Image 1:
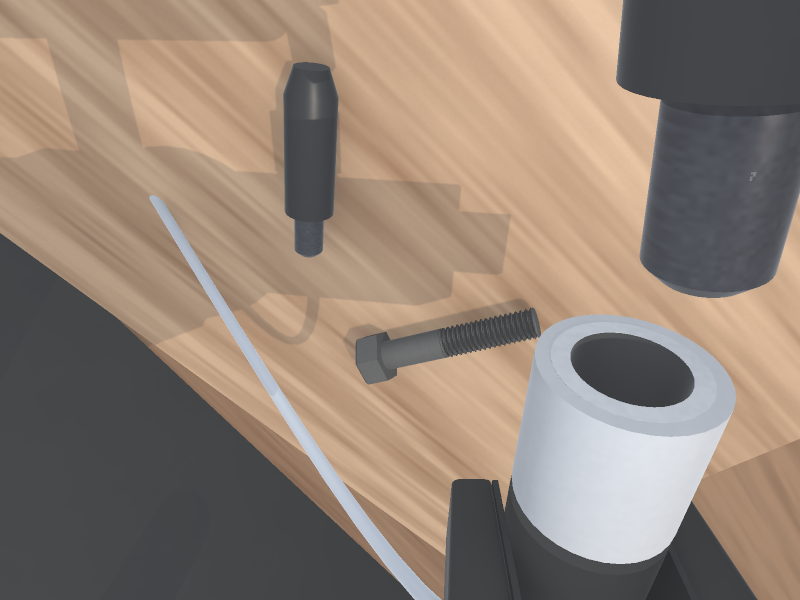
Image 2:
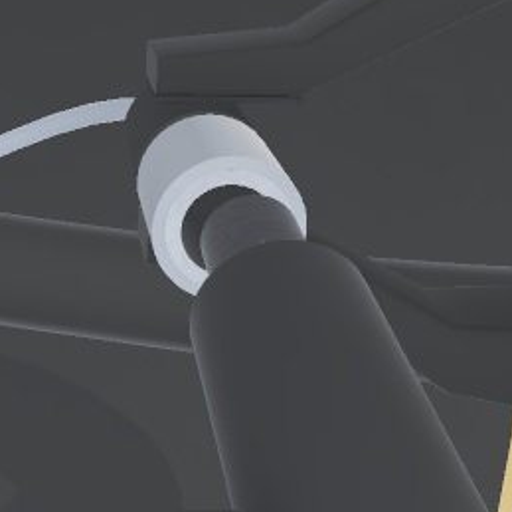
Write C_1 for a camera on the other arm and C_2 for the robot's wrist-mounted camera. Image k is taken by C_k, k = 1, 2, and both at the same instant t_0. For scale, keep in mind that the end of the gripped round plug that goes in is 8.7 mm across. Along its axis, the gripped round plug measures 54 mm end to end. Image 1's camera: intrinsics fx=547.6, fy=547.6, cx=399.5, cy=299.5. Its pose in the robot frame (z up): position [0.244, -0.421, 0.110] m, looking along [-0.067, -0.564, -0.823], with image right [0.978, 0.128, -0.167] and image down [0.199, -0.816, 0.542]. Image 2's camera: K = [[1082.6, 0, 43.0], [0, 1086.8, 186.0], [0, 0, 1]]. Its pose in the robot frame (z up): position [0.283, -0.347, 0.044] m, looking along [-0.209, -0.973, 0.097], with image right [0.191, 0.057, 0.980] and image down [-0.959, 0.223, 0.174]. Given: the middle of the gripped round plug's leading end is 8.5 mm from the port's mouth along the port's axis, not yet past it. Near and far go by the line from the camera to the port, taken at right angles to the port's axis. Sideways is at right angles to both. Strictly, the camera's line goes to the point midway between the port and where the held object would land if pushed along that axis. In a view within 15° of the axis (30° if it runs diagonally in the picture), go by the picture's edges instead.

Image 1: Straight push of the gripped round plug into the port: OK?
No. Tilt the gripped round plug's tail end 6.3° to the right and 4.6° away from the viewer, pivoting on its tip. Shift the gripped round plug 2.7 mm to the left and 1.8 mm toward the viewer. Then push it straight in.
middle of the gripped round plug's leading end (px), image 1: (701, 275)
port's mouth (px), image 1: (630, 366)
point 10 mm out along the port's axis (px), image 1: (664, 257)
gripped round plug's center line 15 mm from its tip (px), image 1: (748, 55)
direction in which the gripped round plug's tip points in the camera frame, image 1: [0.12, 0.83, 0.54]
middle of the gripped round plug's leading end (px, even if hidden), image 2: (246, 231)
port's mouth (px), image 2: (229, 230)
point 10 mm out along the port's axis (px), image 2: (248, 271)
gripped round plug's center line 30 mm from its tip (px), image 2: (332, 457)
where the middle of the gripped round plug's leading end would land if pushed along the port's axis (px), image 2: (230, 199)
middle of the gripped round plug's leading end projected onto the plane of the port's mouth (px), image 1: (669, 365)
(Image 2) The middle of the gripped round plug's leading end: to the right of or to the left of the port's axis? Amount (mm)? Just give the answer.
right, 1.4 mm
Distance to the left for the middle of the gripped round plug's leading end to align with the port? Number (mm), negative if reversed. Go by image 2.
1.4
